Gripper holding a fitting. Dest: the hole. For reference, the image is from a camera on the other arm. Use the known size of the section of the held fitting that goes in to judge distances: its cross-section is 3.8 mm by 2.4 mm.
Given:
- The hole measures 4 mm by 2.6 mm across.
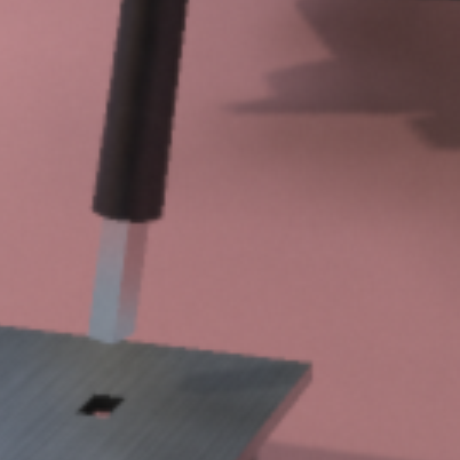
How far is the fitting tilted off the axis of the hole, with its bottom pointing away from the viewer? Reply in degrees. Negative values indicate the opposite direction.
-2.8

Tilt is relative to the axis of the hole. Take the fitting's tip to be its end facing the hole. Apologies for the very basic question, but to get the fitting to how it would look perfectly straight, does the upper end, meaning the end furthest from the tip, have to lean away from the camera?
No

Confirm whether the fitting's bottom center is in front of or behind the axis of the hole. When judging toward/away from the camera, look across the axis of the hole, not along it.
behind

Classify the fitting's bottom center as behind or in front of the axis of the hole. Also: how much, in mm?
3 mm behind

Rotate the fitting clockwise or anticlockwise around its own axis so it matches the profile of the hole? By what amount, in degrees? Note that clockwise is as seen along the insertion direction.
Hard to tell from this view: probably between 12.0° clockwise and 23.0° anticlockwise. A closer look or another angle would help.

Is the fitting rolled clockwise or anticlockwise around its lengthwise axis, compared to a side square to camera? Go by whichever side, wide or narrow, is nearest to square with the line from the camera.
clockwise

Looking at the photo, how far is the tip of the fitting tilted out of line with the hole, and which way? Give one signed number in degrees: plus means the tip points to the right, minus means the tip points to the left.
-8.7°

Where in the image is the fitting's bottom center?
(111, 336)

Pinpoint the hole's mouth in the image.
(100, 405)

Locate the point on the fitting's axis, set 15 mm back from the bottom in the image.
(134, 157)

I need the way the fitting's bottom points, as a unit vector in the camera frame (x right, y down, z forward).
[-0.11, 0.91, 0.39]

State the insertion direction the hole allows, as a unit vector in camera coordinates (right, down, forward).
[0.04, 0.90, 0.43]

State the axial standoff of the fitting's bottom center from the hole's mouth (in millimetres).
5

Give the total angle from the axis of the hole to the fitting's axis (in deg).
9.1
